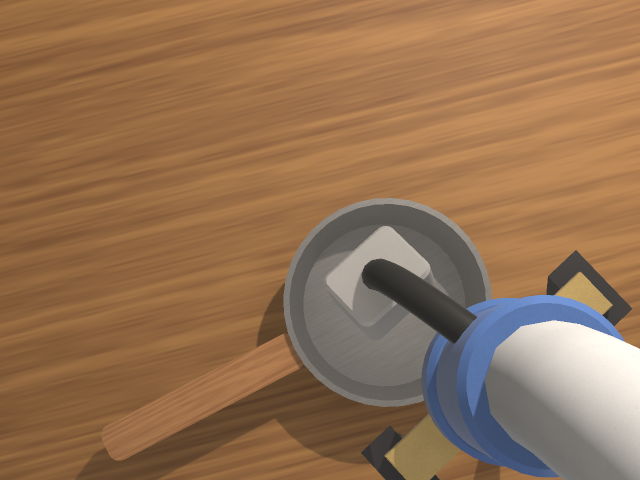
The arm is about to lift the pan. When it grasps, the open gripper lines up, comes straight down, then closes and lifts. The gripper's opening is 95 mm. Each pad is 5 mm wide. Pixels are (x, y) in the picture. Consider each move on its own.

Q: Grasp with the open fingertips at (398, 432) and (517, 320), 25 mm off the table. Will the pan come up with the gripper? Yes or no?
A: No

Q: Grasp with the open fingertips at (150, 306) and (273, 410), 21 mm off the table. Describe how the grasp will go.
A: It swings in the fingers, since they grip too far from its center of mass.
